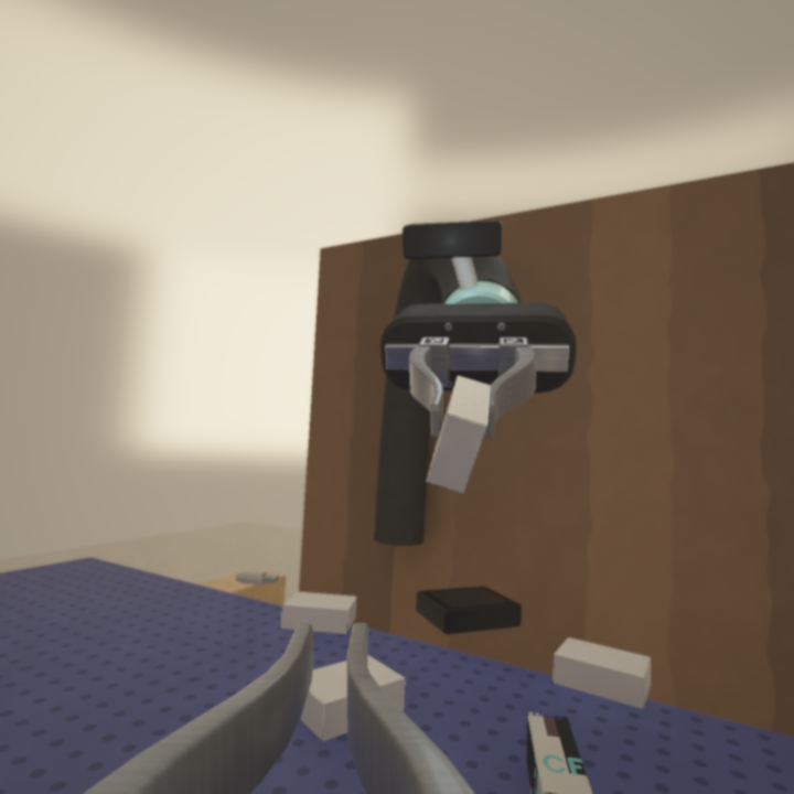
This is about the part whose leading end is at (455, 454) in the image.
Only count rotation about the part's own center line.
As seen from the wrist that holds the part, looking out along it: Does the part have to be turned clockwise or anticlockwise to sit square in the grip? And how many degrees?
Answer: 16.9° clockwise
